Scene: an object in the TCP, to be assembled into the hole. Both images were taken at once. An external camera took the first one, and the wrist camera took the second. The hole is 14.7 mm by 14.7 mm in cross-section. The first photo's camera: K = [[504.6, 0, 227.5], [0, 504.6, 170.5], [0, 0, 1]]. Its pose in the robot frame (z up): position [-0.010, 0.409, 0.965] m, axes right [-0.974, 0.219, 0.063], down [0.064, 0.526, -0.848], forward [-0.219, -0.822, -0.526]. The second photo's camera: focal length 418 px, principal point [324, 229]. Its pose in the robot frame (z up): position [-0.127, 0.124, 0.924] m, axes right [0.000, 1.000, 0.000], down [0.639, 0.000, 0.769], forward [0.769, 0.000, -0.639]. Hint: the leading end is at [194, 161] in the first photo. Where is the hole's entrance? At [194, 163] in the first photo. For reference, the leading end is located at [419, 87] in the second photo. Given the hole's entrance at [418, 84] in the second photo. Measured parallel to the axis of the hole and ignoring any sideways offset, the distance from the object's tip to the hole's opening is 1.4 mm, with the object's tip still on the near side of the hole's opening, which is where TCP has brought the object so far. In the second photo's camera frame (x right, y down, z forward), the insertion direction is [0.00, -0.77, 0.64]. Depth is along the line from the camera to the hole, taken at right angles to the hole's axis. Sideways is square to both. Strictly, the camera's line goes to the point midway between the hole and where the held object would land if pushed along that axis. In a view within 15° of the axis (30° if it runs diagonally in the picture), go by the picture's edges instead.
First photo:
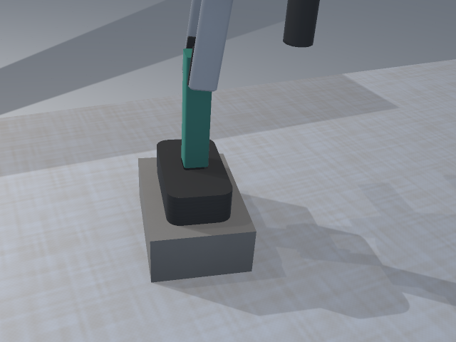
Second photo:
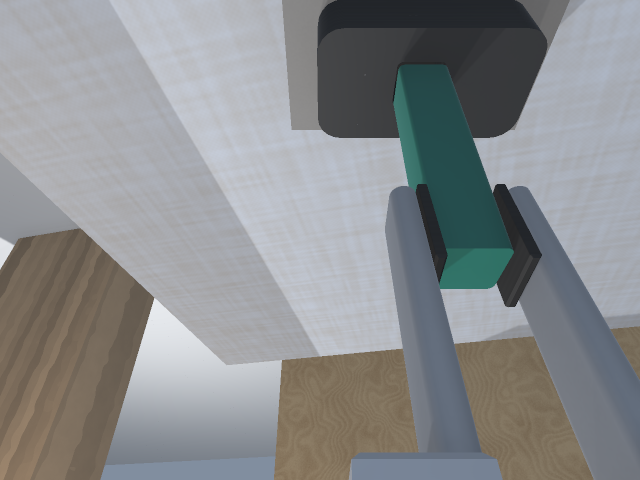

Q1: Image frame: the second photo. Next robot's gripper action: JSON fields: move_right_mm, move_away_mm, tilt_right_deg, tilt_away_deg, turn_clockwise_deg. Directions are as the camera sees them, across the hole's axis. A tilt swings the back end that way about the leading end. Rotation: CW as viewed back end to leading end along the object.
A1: {"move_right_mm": -0.1, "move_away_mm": 0.0, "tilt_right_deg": 0, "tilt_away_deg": 0, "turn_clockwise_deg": 0}
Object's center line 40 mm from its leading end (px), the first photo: [196, 99]
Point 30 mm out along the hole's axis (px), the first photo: [195, 118]
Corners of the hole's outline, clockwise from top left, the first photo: [180, 157], [204, 156], [208, 168], [184, 170]
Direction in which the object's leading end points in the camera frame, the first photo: [-0.06, 0.85, 0.53]
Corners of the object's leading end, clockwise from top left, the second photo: [399, 64], [448, 64], [438, 107], [392, 107]
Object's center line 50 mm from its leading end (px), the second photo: [451, 208]
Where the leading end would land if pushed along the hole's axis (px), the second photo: [418, 84]
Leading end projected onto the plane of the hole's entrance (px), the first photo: [194, 163]
